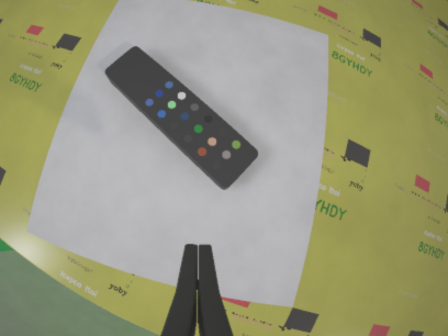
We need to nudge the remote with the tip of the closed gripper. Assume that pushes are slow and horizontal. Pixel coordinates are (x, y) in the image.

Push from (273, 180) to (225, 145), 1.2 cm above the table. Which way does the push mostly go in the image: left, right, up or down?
left

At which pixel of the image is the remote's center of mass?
(175, 111)

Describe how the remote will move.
It slides along with almost no turn.
